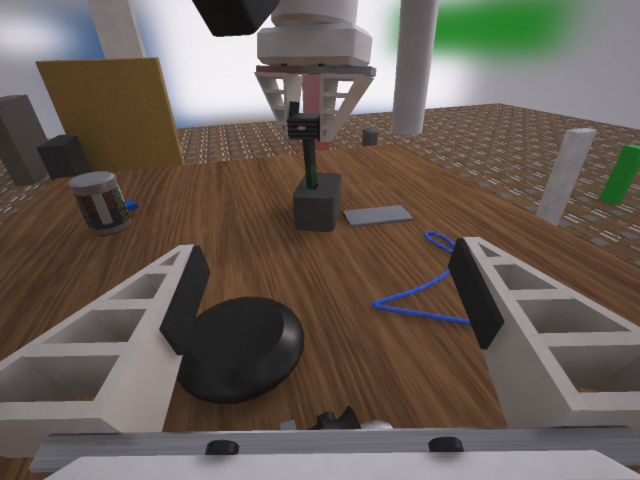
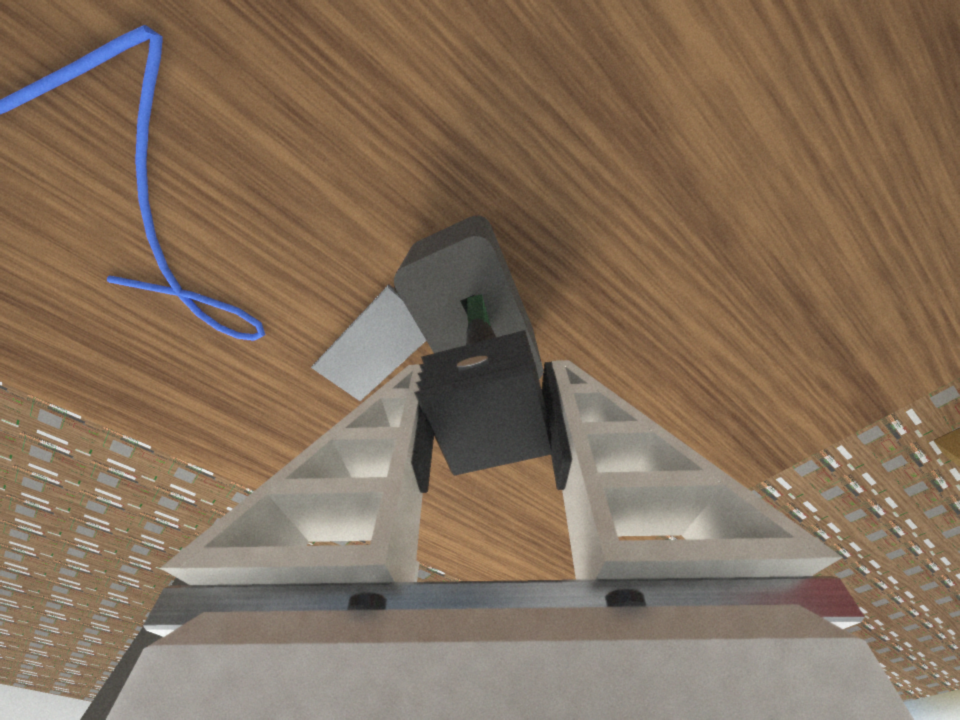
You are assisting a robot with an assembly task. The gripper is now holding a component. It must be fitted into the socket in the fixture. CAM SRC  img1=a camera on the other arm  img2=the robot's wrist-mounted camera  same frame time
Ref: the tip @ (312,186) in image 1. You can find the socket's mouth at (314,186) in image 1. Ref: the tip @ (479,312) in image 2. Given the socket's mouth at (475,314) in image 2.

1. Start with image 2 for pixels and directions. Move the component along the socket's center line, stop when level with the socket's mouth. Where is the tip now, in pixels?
(479,312)
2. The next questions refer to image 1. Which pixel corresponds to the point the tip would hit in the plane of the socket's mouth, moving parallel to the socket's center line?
(312,186)
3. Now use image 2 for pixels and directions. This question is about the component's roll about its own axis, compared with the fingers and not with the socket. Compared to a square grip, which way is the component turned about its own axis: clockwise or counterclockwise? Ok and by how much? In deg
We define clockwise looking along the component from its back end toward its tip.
counterclockwise, 13.2°
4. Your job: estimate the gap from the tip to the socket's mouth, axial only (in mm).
0 mm
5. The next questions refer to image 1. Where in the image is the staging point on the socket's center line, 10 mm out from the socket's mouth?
(313,175)
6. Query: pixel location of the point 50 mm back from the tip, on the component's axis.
(307,129)
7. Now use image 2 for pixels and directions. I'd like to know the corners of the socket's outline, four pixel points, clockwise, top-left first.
(459,300), (474,294), (490,328), (476,333)
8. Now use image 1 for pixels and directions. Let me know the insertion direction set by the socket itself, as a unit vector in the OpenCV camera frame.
[0.02, 0.85, 0.52]
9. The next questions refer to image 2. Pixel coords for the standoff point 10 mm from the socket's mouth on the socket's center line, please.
(474,327)
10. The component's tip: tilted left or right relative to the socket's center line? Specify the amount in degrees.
left, 2.3°
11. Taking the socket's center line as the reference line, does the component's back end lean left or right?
right
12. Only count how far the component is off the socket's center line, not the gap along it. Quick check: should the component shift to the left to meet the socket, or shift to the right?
It should shift to the left.
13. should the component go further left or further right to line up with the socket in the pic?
further left
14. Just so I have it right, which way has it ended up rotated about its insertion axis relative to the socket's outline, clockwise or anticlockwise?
Clockwise
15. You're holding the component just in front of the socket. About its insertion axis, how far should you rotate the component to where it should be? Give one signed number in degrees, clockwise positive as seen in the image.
-8.5°
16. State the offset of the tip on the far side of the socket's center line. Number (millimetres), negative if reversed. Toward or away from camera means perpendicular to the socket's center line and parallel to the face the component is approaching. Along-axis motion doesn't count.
-1
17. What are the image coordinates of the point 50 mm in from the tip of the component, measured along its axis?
(487,397)
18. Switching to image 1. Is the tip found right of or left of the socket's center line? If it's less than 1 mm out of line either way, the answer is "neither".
left
